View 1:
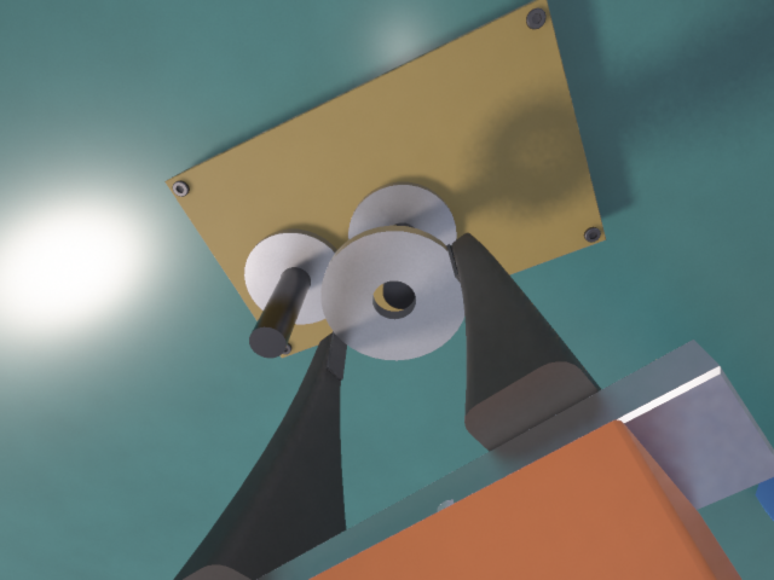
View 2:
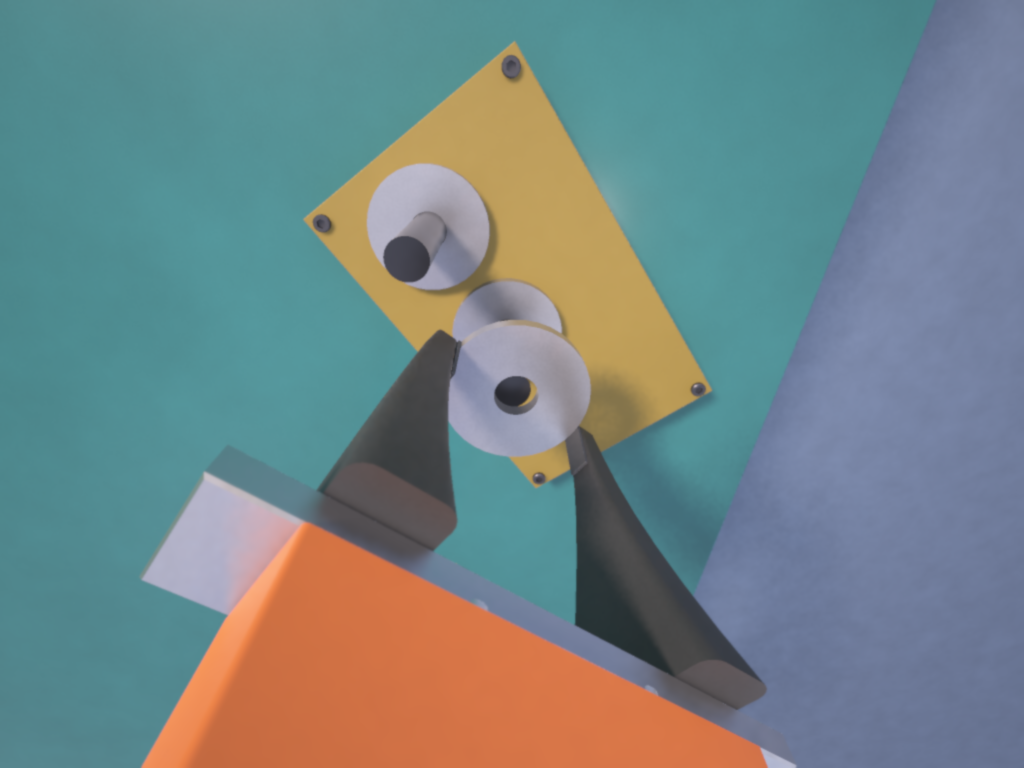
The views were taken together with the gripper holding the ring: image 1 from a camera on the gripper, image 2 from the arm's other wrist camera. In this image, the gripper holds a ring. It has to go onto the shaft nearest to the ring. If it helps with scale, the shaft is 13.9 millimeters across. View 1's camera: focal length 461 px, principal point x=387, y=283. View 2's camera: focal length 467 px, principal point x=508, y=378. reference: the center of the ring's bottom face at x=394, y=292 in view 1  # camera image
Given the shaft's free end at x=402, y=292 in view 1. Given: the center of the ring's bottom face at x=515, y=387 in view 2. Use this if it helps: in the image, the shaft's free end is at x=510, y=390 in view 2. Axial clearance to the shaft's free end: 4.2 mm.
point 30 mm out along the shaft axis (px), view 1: x=402, y=341
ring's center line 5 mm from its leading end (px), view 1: x=394, y=300
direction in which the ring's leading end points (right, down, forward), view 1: [0.03, -0.46, 0.89]
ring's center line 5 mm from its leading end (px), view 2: x=516, y=395
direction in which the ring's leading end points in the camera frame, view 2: [-0.02, -0.45, 0.89]
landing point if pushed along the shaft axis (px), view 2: x=515, y=382
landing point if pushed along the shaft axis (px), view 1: x=394, y=286
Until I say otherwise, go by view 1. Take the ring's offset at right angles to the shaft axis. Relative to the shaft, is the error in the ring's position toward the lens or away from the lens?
Toward the lens
